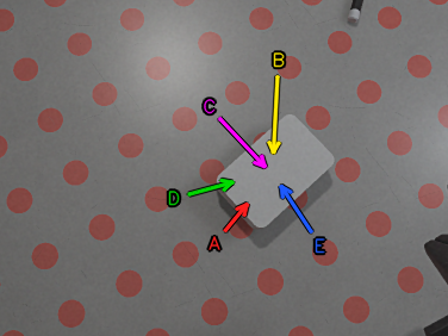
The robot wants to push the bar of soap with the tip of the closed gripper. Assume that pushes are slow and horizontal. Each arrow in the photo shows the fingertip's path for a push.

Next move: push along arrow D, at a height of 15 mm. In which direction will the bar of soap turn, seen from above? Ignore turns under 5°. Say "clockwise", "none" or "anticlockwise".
none
